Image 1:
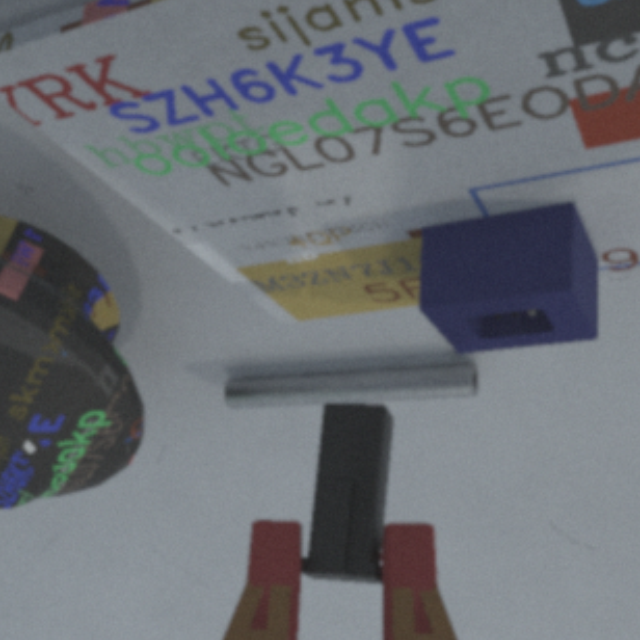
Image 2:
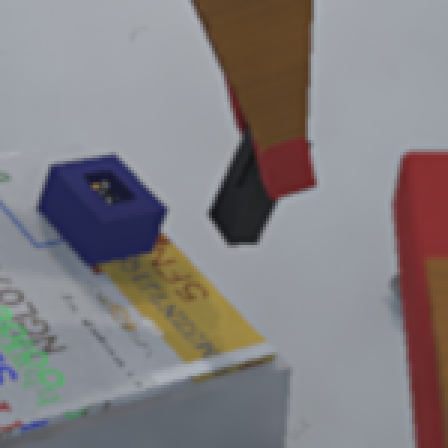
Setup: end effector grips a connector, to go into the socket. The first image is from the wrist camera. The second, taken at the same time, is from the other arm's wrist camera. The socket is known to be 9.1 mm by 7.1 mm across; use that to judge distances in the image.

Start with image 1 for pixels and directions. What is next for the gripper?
Tilt the connector's rear end 2° right, pivoting on its tip. Twist it 10° counterclockwise, as seen from its rear end. Move the connector 18.0 mm right and 15.8 mm toward the camera. Then guide it straight in.
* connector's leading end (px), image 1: (359, 409)
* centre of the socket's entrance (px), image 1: (510, 324)
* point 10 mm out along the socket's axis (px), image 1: (507, 407)
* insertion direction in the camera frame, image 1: [0.07, -0.98, 0.18]
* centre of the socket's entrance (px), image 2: (109, 186)
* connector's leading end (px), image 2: (231, 230)
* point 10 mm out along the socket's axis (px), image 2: (125, 141)
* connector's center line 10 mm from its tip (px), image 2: (252, 185)
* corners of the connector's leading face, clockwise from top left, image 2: (204, 214), (236, 213), (258, 245), (226, 247)
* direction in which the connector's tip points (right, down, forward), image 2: [-0.29, 0.78, 0.56]
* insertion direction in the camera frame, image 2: [-0.27, 0.80, 0.53]
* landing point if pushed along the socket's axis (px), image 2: (220, 256)
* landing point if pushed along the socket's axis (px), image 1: (361, 367)
